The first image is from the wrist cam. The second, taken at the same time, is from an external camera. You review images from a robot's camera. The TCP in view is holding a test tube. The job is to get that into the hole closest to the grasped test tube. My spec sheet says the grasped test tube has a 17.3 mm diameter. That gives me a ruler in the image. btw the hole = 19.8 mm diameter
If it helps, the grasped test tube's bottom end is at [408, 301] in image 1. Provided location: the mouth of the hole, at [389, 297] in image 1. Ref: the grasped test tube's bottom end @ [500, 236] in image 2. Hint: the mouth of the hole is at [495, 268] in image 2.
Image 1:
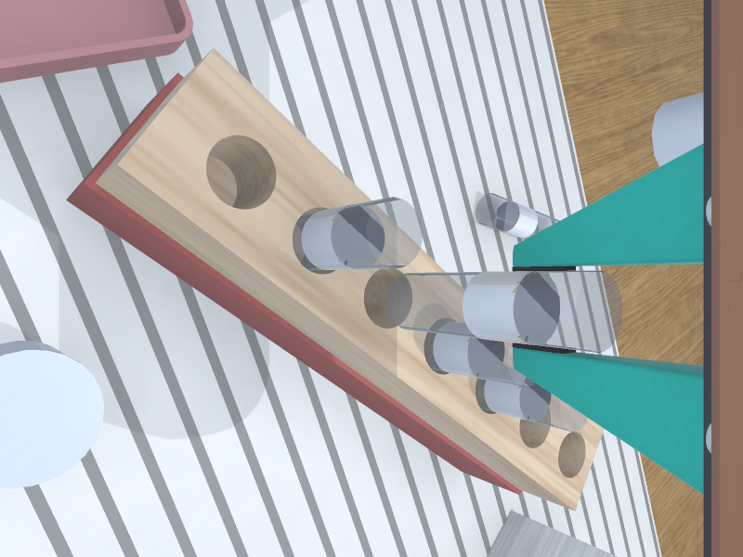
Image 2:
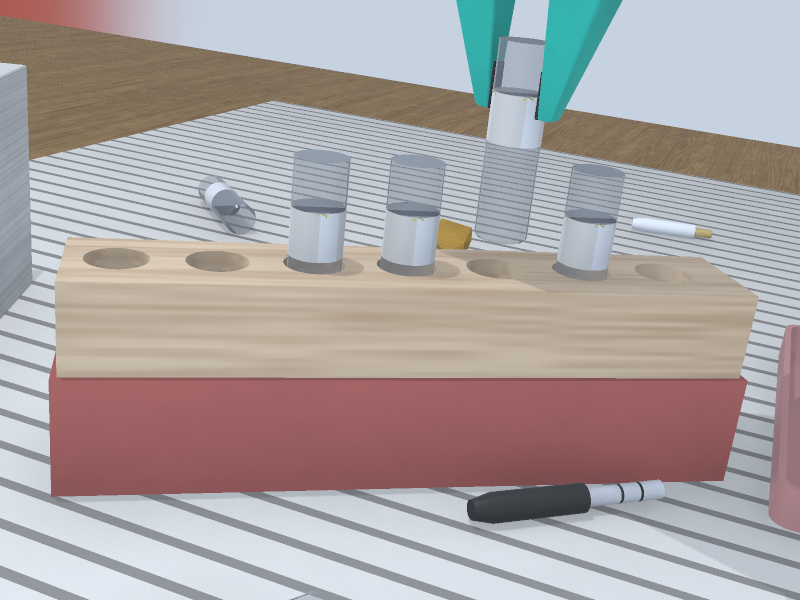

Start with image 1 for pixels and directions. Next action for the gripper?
It's lined up and straight, so push it straight in.
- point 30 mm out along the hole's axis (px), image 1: [455, 300]
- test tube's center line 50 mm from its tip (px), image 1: [547, 308]
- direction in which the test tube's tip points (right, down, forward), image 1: [-0.58, 0.00, 0.81]
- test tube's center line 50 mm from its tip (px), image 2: [521, 83]
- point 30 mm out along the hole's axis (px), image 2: [508, 180]
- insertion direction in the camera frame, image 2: [-0.10, 0.93, 0.35]
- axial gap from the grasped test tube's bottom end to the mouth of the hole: 10.6 mm
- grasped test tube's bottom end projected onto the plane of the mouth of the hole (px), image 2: [495, 267]
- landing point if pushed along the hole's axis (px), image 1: [387, 300]
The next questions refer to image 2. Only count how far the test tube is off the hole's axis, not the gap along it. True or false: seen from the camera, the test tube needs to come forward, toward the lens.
True
